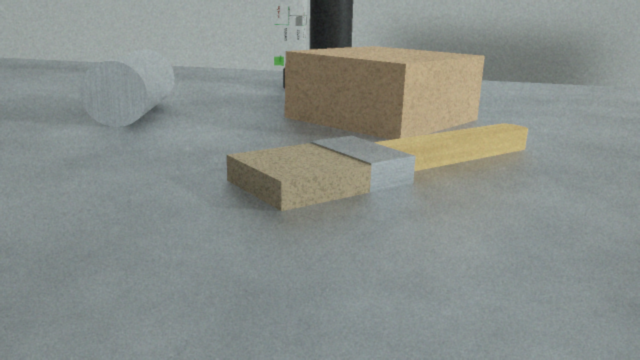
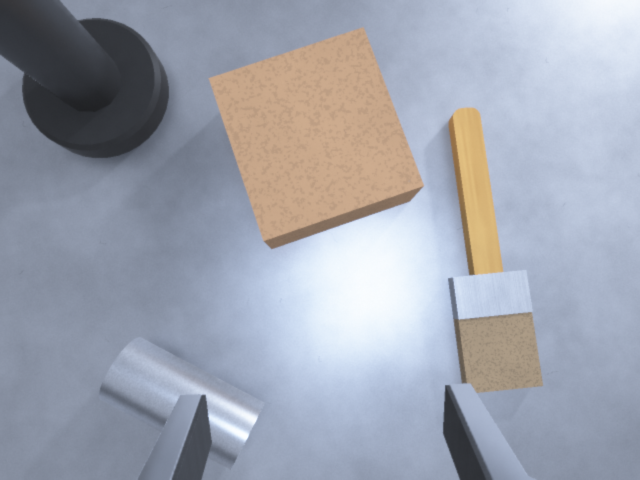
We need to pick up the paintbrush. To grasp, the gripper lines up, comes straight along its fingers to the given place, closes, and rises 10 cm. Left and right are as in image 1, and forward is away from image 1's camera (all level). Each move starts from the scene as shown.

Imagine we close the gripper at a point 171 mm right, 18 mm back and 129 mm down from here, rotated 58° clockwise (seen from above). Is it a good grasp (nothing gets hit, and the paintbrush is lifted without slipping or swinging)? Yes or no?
No

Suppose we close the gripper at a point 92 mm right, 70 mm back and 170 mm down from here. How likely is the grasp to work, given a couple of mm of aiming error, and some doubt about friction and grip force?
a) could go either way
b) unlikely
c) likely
c

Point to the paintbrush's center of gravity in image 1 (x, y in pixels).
[381, 158]
